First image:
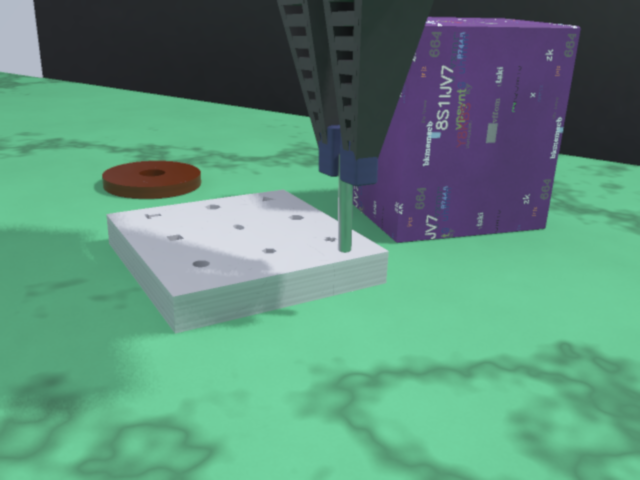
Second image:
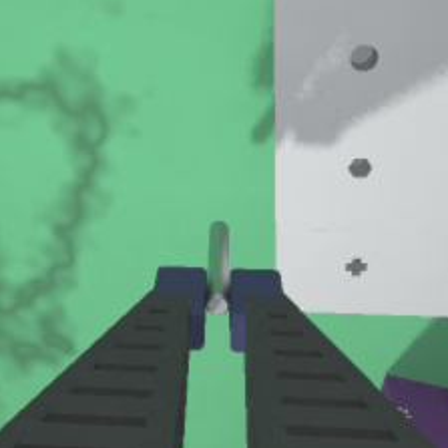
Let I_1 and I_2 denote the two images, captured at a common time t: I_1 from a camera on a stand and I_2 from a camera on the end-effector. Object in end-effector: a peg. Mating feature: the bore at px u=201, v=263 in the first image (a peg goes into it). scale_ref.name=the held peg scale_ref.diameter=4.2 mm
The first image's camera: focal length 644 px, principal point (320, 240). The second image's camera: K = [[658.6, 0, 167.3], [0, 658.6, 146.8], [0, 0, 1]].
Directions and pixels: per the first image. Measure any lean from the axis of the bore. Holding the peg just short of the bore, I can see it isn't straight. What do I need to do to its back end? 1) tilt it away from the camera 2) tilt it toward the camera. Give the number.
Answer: 2

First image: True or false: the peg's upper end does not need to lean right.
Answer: false

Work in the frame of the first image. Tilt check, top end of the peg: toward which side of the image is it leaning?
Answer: Left

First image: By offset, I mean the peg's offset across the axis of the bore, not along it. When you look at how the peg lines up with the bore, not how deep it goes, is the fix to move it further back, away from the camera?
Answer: Yes

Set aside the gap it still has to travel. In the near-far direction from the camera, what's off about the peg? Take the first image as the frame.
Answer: It's too near the camera.

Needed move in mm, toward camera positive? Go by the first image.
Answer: -11 mm

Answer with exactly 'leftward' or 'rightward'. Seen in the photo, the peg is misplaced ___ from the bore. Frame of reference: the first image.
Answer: rightward
